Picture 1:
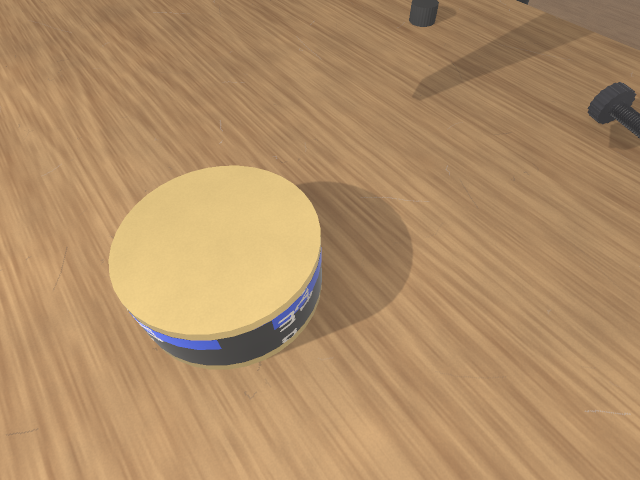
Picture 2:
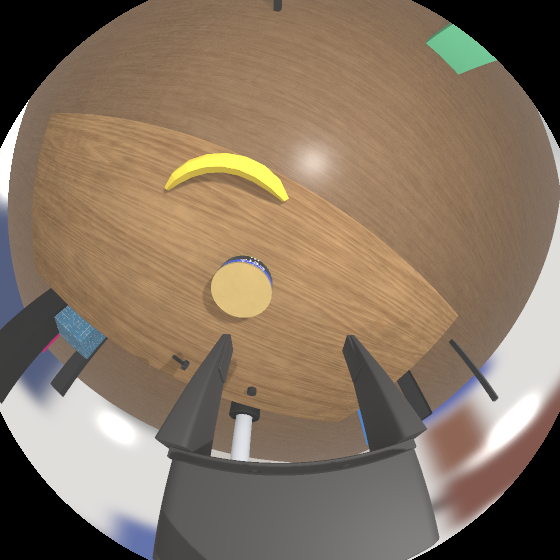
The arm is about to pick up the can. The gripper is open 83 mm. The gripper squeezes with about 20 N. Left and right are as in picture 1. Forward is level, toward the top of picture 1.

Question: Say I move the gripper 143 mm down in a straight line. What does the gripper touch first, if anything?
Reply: The can
